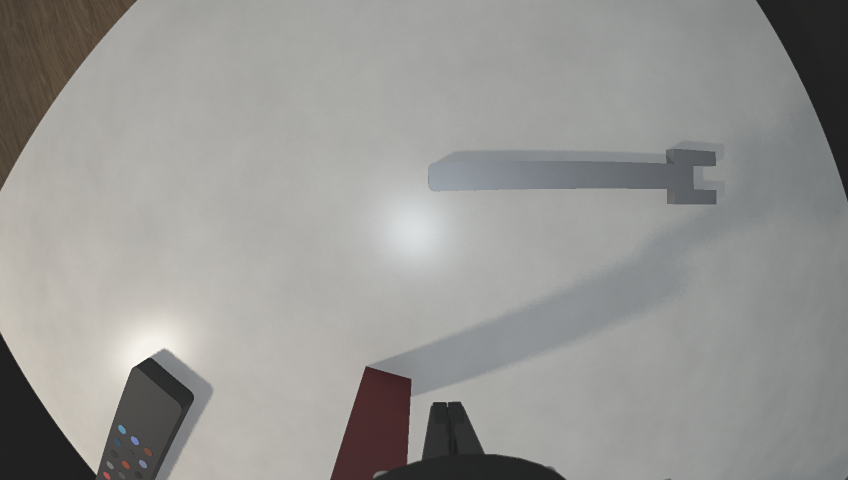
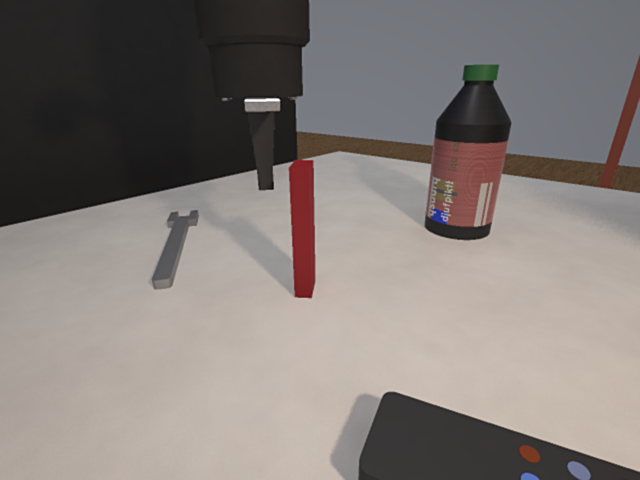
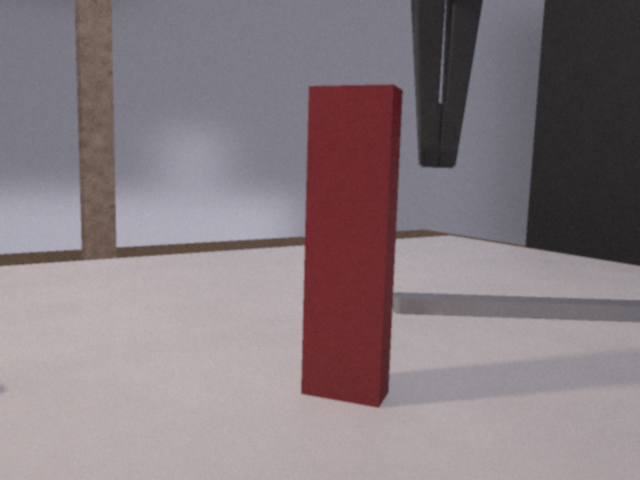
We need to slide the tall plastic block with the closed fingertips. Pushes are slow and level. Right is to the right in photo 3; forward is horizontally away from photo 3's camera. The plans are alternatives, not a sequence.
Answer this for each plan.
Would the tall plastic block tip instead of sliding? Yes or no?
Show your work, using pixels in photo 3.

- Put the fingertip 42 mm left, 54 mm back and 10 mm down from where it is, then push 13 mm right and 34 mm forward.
Center of mass: (350, 246)
Path: (314, 203) to (355, 197)
The push is 65 mm up, and the edge of the base is 7 mm past the center of mass.
Tipping takes table friction over about 0.1, and most tables have more.
Answer: Yes

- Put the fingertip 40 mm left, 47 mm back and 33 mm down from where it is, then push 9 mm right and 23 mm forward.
Center of mass: (350, 246)
Path: (320, 285) to (347, 270)
The push is 42 mm up, and the edge of the base is 7 mm past the center of mass.
Tipping takes table friction over about 0.2, and most tables have more.
Answer: Yes
